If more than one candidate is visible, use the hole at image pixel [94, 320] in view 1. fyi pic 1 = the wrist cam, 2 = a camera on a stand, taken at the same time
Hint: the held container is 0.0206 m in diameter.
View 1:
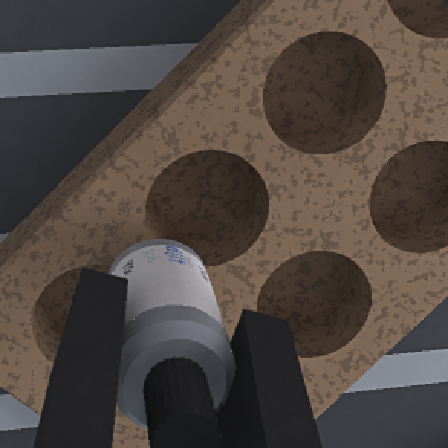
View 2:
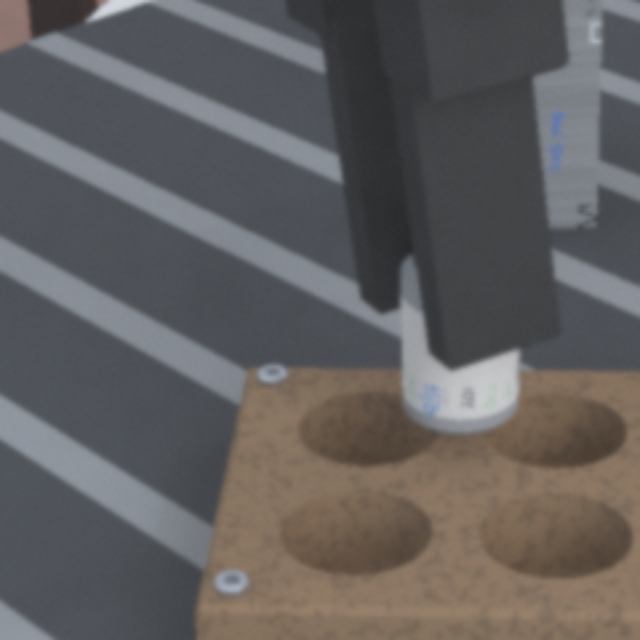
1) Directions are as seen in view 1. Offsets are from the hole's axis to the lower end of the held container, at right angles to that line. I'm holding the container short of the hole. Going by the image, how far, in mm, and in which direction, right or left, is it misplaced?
13.4 mm, right

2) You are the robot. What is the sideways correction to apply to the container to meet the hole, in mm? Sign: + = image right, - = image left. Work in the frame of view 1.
-13.4 mm

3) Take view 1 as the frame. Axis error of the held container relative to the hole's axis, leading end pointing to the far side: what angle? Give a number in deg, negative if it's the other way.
0

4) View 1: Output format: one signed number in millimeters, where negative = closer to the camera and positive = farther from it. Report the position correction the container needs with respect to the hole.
10.2

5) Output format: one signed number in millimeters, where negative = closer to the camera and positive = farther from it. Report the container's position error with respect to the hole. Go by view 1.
-10.2
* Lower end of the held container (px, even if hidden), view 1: [155, 280]
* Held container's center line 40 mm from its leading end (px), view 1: [183, 428]
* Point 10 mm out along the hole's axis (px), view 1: [94, 351]
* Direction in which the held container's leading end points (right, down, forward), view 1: [-0.12, -0.21, 0.97]
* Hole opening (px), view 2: [369, 428]
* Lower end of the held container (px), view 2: [460, 411]
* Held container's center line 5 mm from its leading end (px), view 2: [460, 388]
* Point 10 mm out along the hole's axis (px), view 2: [367, 380]
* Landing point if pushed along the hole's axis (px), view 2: [460, 432]
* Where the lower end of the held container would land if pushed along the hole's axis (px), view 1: [153, 269]
